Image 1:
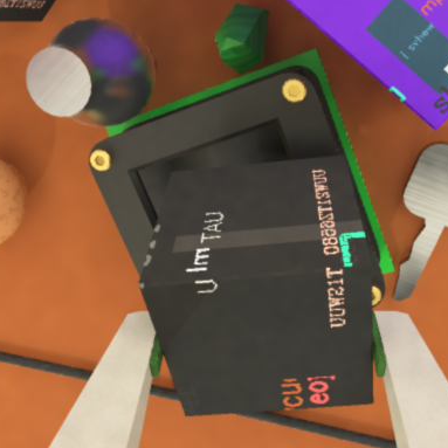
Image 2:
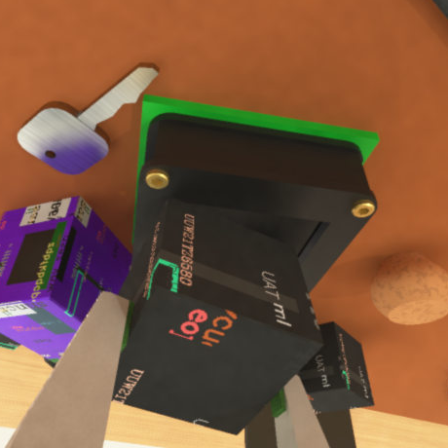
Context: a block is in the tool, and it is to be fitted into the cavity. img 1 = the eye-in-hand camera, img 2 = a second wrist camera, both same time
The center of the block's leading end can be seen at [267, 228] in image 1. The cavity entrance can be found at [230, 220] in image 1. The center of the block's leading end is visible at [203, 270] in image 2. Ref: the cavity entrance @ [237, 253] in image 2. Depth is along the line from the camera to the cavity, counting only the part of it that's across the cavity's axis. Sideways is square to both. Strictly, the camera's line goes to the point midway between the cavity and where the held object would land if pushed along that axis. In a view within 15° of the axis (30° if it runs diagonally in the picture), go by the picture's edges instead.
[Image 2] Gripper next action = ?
Swing the block's tail end 2° left and 19° to the far side, pivoting on its leading end. Turn it 16° counterclockwise, as seen from its tail end. Shift the block 0.0122 m right and 0.0050 m to the far side. Then push it straight in.
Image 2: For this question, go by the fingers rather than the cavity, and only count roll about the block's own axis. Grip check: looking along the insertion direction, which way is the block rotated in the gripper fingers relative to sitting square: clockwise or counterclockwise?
Counterclockwise
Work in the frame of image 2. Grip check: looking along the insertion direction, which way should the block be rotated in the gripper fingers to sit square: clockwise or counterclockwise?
Clockwise
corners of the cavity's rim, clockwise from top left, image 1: [133, 173], [274, 124], [329, 267], [191, 304]
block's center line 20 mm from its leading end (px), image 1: [267, 281]
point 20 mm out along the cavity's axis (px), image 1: [214, 249]
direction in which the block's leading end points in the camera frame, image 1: [0.00, -0.51, 0.86]
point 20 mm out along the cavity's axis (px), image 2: [238, 304]
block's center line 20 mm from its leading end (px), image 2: [202, 314]
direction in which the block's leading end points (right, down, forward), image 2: [0.00, -0.51, 0.86]
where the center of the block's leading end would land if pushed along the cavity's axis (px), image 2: [203, 245]
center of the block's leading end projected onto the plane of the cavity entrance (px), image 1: [272, 215]
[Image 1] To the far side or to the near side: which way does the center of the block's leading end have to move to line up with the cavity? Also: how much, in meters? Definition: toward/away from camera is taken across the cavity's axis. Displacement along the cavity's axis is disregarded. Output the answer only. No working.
0.0073 m to the far side
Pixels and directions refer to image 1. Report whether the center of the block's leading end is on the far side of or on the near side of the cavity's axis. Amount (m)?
0.0073 m to the near side
